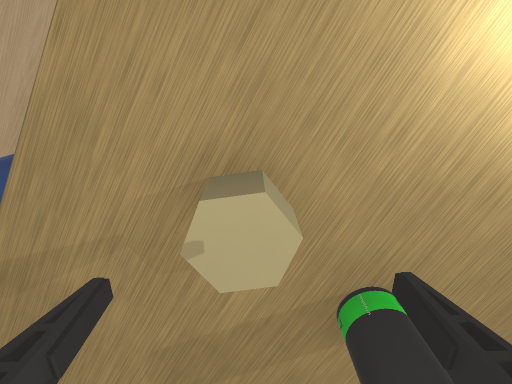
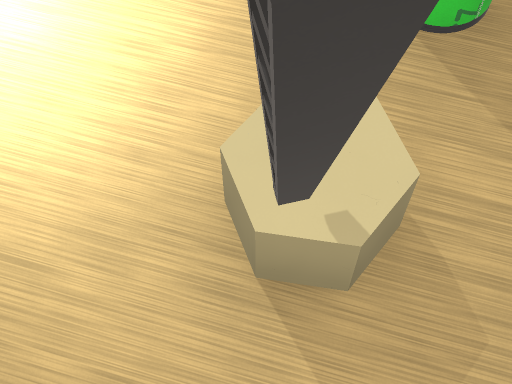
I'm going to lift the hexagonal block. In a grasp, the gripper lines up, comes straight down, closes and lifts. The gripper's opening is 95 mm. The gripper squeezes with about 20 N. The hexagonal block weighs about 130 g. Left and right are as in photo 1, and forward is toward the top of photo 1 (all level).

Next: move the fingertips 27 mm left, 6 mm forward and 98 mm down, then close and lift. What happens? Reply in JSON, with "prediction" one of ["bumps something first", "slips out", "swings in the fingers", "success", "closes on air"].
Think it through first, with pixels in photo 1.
Open fingertips: [137, 180] and [282, 178]
Their height above the table: 9 mm
Way in: clear.
The fingers overlap it by 34 mm from their tips.
They meet a corner or a slope.
That's too steep for friction to hold.
Answer: {"prediction": "slips out"}

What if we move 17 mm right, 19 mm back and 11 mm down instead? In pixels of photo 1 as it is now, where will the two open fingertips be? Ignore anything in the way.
[175, 306] and [412, 301]

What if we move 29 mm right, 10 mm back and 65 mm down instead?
[219, 225] and [386, 222]

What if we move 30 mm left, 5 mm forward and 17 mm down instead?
[51, 247] and [298, 243]

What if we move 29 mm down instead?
[142, 242] and [361, 238]

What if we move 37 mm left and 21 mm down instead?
[43, 254] and [279, 250]

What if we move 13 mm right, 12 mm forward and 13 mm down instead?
[157, 234] and [415, 230]

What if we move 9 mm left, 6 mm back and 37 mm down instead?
[131, 244] and [334, 240]
